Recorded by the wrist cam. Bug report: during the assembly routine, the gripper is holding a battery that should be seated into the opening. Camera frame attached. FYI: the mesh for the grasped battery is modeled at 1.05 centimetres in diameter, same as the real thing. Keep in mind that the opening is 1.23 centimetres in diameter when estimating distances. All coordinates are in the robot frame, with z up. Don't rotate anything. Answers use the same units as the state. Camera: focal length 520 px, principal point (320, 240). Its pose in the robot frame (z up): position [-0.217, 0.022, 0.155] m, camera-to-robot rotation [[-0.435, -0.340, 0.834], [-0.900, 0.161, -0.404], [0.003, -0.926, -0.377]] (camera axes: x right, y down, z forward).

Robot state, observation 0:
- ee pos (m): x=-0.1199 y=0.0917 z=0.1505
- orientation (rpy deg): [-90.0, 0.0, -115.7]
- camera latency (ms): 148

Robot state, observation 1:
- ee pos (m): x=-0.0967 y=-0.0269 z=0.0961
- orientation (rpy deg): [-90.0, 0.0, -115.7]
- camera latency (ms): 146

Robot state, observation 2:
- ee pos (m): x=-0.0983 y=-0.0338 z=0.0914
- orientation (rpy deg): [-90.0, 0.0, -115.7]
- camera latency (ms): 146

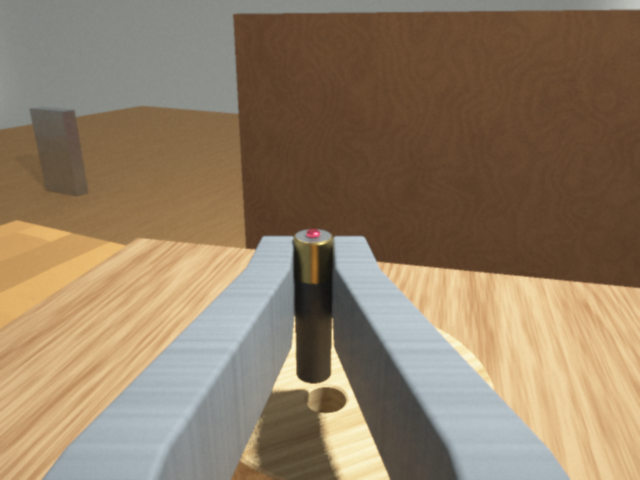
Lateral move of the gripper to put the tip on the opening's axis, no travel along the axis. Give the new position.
x=-0.0994 y=-0.0375 z=0.0914

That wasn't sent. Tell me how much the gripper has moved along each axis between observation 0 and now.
x=0.0216 y=-0.1255 z=-0.0591
